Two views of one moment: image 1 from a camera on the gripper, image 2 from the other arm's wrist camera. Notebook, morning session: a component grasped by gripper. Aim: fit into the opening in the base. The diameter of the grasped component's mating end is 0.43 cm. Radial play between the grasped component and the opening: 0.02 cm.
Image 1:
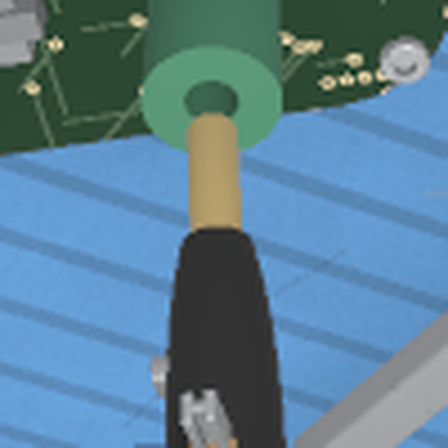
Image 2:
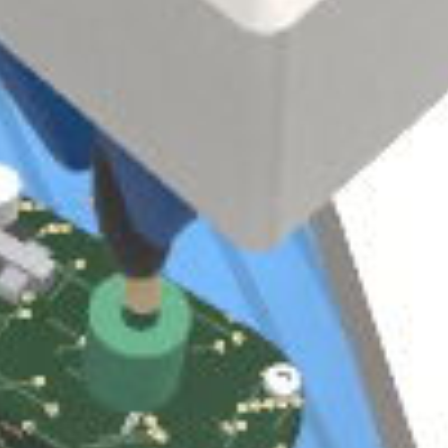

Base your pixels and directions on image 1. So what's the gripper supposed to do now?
Tilt the component's rear end 3 deg to the left and 12 deg nearer to the camera, pivoting on its tip. Then push it straight in.
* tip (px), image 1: (211, 126)
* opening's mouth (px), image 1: (211, 102)
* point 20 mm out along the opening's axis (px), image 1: (207, 271)
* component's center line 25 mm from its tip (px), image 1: (223, 395)
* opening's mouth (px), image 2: (139, 313)
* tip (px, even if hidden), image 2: (142, 298)
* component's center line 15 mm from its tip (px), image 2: (138, 244)
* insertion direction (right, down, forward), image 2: [0.01, 0.51, 0.86]
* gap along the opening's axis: 3.1 mm
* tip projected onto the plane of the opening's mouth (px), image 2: (140, 313)
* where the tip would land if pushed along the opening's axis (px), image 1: (212, 102)
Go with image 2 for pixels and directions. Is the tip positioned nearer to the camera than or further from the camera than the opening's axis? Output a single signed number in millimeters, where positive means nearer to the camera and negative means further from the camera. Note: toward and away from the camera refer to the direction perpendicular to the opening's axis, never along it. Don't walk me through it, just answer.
0.0
